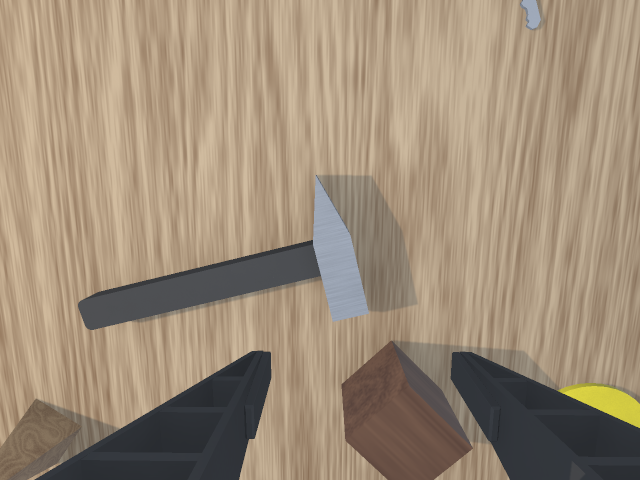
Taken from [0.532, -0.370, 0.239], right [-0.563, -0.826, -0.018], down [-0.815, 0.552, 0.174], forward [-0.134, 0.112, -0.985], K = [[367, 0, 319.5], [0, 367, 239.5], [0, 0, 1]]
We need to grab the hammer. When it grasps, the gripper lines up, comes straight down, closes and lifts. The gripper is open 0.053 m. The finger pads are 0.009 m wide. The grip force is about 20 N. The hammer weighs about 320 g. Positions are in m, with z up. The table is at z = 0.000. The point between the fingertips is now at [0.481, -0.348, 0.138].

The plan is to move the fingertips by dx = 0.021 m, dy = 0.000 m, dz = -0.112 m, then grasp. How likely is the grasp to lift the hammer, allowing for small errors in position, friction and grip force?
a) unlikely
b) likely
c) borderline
a

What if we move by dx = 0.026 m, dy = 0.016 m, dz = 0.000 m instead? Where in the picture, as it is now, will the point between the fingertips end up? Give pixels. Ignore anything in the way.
[267, 324]

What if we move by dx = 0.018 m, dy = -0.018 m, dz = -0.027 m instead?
[369, 261]

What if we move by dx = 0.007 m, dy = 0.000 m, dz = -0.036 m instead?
[342, 304]

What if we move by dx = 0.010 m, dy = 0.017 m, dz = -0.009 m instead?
[298, 354]

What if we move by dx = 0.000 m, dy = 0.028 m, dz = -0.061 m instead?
[297, 329]

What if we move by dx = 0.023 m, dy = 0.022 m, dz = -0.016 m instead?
[263, 322]
